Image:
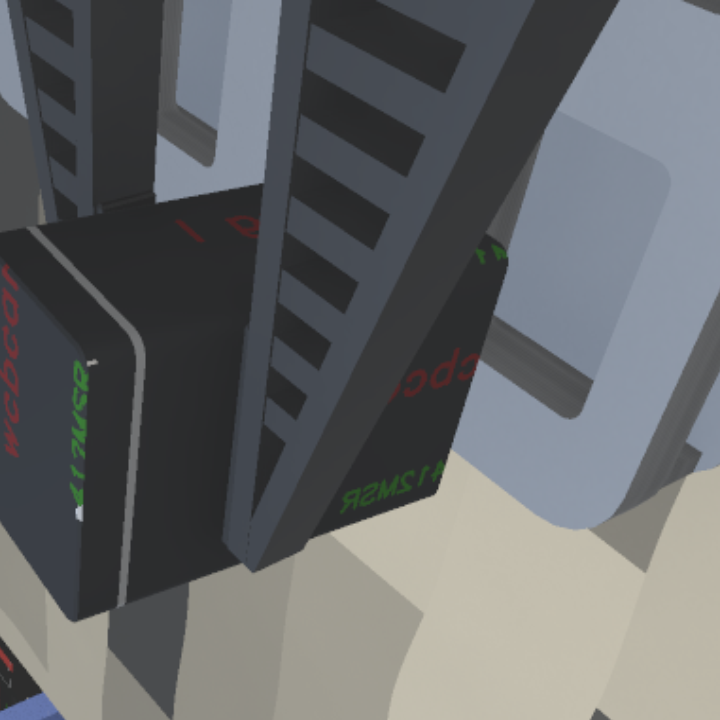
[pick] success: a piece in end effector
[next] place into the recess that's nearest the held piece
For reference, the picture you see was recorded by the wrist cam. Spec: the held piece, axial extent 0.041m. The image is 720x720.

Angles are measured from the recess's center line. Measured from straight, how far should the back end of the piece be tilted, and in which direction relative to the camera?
3°, toward the camera
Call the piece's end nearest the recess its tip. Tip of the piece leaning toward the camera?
Yes
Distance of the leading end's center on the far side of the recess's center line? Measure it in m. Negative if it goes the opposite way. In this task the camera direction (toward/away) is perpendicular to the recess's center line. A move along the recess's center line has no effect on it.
+0.0017
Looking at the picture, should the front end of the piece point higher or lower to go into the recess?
higher
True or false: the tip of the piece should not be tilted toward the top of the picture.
False
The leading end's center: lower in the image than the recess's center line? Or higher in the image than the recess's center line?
lower
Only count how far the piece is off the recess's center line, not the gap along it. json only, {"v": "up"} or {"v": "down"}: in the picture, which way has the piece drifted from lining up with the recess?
{"v": "down"}
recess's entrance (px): (544, 262)
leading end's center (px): (405, 334)
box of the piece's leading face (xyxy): [321, 155, 515, 502]
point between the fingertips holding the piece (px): (182, 468)
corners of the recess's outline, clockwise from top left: (511, 86), (677, 170), (575, 426), (442, 333)
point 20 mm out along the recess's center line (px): (406, 307)
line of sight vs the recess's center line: 41°
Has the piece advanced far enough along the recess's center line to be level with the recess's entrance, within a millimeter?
no
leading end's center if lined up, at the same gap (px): (410, 306)
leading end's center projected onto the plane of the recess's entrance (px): (538, 288)
